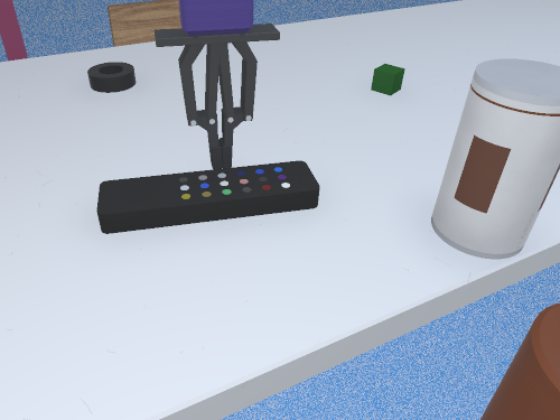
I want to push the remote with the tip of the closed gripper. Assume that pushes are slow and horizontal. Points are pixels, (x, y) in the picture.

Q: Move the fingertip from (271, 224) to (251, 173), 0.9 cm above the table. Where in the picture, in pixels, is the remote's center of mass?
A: (210, 194)

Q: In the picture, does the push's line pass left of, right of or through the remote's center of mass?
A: Right of it

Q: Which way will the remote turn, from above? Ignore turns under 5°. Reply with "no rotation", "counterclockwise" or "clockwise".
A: counterclockwise
